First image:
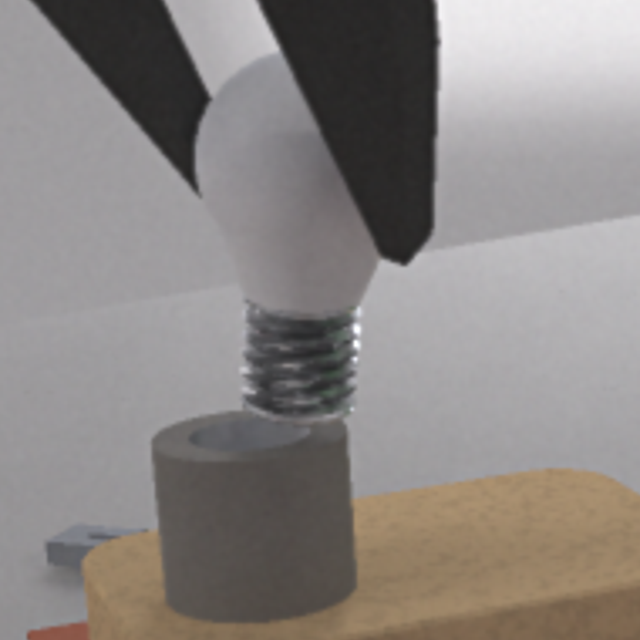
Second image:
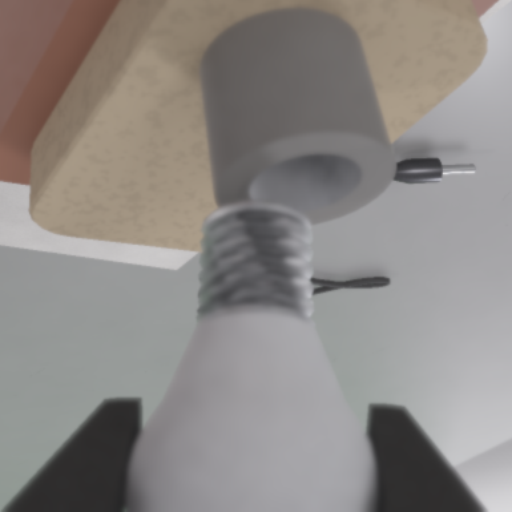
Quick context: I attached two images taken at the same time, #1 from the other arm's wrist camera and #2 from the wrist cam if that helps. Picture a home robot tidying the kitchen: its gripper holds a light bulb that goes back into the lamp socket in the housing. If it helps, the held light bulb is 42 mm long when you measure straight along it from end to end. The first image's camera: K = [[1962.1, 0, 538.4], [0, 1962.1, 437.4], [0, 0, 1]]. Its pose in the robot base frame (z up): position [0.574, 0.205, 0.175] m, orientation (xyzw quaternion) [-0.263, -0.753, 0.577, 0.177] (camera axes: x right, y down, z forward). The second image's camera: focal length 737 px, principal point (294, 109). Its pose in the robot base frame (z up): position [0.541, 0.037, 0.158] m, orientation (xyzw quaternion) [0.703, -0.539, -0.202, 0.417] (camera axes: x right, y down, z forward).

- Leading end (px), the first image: (298, 406)
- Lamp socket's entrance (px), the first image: (249, 434)
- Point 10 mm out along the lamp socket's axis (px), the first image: (243, 353)
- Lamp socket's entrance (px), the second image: (306, 184)
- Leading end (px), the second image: (257, 224)
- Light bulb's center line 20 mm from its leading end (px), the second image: (254, 388)
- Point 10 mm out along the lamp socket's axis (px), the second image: (320, 256)
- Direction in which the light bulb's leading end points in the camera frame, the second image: [-0.01, -0.81, 0.59]
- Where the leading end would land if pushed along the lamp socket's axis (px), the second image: (252, 197)
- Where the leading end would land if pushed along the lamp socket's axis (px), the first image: (300, 438)

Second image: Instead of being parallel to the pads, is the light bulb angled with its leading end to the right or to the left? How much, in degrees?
Left, 1.4°

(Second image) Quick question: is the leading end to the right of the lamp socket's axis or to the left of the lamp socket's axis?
Left

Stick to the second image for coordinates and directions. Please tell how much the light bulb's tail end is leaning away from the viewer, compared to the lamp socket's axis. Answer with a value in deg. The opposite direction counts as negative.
-1.4

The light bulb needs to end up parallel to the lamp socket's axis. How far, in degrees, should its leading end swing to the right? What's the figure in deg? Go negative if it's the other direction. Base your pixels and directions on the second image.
-8.6

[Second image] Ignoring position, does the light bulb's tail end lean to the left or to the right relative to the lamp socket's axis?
Left

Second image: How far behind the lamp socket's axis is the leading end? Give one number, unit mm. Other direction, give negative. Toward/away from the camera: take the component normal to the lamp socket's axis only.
0.7
